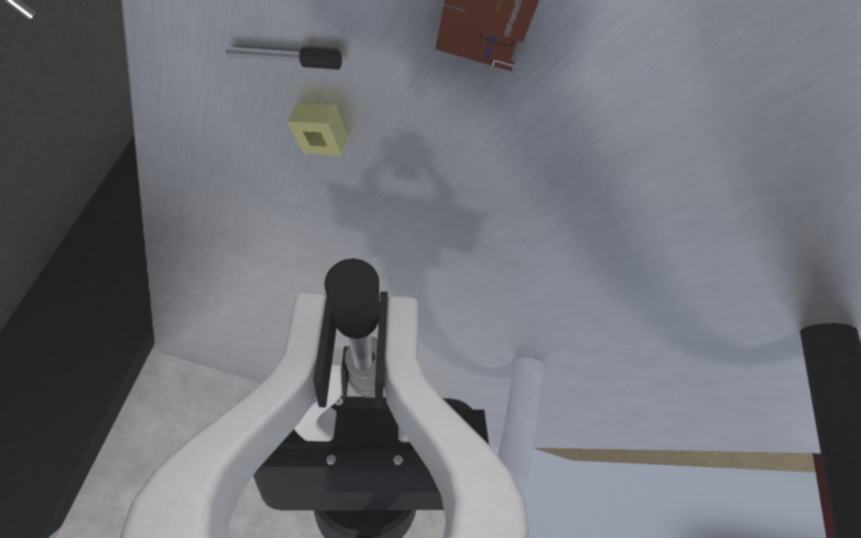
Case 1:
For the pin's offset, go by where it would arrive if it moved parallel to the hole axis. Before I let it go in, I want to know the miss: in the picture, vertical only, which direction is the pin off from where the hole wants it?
Down
